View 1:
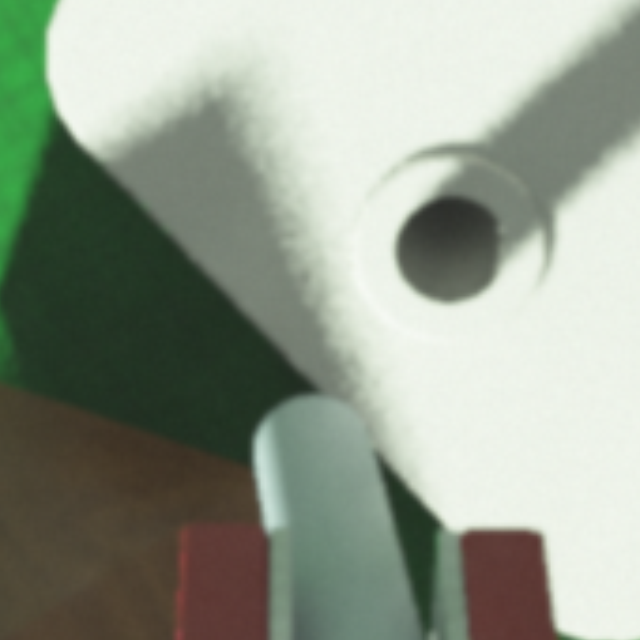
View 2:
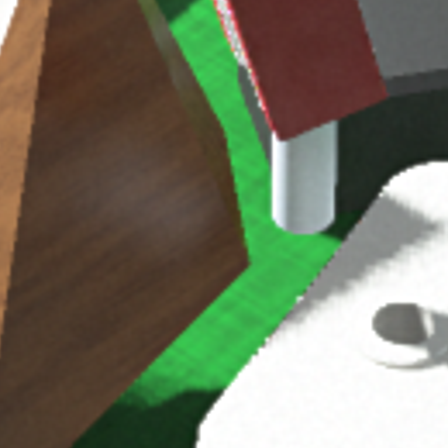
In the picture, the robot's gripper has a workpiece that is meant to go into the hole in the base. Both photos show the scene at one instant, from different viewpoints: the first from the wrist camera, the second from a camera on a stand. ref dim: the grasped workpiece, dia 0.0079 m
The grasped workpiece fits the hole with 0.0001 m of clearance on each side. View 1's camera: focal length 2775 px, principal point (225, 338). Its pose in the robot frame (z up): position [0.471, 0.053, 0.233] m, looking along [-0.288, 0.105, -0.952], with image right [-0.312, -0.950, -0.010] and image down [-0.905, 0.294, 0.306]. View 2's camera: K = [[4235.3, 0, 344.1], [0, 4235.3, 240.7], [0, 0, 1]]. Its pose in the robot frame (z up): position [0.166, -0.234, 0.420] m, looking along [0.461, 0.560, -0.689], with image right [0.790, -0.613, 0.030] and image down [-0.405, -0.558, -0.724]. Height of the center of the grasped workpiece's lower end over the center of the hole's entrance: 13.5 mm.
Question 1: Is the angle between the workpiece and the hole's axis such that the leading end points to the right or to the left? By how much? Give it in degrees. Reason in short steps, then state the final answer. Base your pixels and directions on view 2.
Leading end at (303, 211)
10 mm back along its center line: (303, 156)
If it were straight, that would be at (305, 152)
The difference has a component of 0.9 px to the left
At about 8.07 px/mm, that's 0.9 / 8.07 = 0.1 mm
Its tail end leans asin(0.1 / 10) = 1° that way, so its leading end points to the right
Answer: right, 1°

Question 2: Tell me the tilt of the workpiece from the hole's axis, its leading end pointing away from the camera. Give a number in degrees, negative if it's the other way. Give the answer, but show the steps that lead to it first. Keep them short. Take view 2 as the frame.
Leading end at (303, 211)
10 mm back along its center line: (303, 156)
If it were straight, that would be at (305, 152)
The difference has a component of 3.8 px nearer to the camera
At about 5.44 px/mm, that's 3.8 / 5.44 = 0.7 mm
Its tail end leans asin(0.7 / 10) = 4° that way, so its leading end points further from the camera
Answer: 4

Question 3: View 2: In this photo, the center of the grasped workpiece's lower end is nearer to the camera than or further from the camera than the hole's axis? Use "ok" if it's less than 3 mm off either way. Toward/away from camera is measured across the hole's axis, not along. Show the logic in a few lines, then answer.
View 2: leading end at (303, 211), hole at (403, 323)
View 1: leading end at (312, 449), hole at (450, 250)
Let g be the gap along the axis, d the offset away from view 2's camera, and s the offset to the right in view 2
s ≈ -13.2 mm
In view 2 it looks 13.3 mm out along the axis: 0.71 g + 0.7 d + 0.01 s = 13.3
In view 1 it looks 11.0 mm out along the axis: 0.28 g - 0.56 d - 0.78 s = 11.0
Solving: g = 13.5 mm, d = 5.5 mm
Answer: further
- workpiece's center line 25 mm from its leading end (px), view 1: (346, 608)
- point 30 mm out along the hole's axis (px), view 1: (482, 385)
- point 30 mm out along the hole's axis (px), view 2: (412, 148)
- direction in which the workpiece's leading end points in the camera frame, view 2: [-0.02, 0.67, 0.74]
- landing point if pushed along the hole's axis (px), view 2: (300, 288)
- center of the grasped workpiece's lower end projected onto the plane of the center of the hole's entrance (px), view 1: (309, 385)
